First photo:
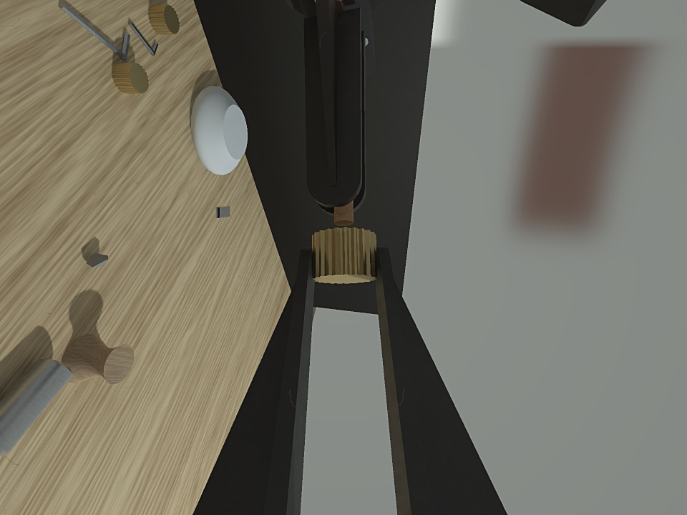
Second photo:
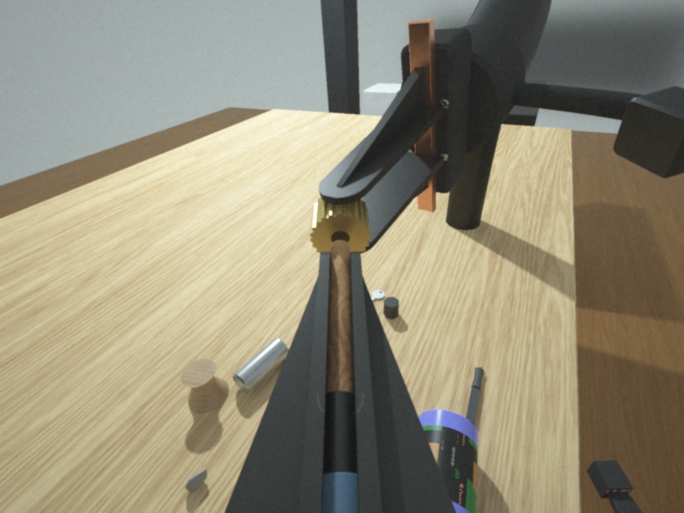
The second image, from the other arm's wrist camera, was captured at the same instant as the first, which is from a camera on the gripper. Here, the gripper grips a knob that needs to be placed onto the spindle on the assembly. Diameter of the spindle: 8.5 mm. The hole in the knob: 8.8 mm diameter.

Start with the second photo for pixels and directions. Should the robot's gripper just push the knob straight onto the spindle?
Yes. It's lined up and straight, so push it straight on.
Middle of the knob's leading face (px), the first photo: (344, 236)
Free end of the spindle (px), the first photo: (343, 223)
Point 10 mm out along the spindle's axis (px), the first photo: (344, 245)
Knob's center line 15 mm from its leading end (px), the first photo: (344, 270)
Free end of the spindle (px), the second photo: (340, 247)
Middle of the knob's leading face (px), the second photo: (340, 238)
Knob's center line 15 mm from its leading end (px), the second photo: (340, 218)
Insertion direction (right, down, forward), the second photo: [0.00, 0.68, -0.73]
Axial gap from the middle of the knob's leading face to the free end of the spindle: 6.0 mm
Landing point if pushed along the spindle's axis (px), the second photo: (340, 247)
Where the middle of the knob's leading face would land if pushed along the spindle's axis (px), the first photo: (343, 223)
